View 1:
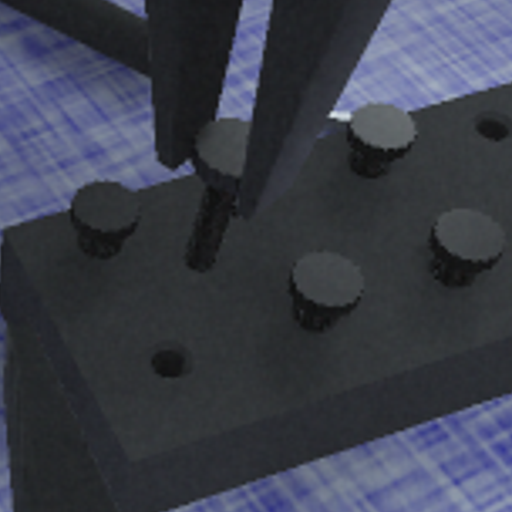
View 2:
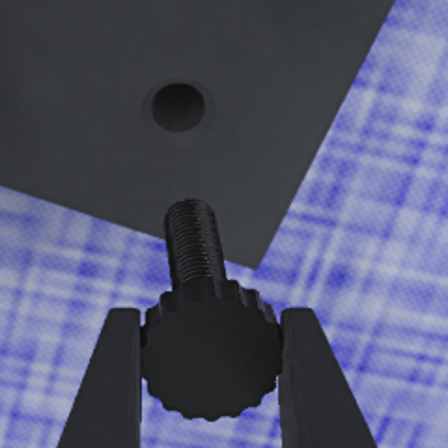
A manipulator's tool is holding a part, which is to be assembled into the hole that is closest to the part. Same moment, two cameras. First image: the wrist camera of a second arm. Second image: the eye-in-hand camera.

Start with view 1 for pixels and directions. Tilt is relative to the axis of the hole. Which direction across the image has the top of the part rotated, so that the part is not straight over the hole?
Right

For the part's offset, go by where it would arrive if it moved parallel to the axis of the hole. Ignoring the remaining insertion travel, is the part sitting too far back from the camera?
Yes.

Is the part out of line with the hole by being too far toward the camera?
No

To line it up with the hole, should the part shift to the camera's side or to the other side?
the camera's side

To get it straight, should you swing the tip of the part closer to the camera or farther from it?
farther

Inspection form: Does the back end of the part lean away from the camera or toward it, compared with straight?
The back end leans 2° away from the camera.

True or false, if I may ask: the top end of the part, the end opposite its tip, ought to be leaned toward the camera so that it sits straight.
True
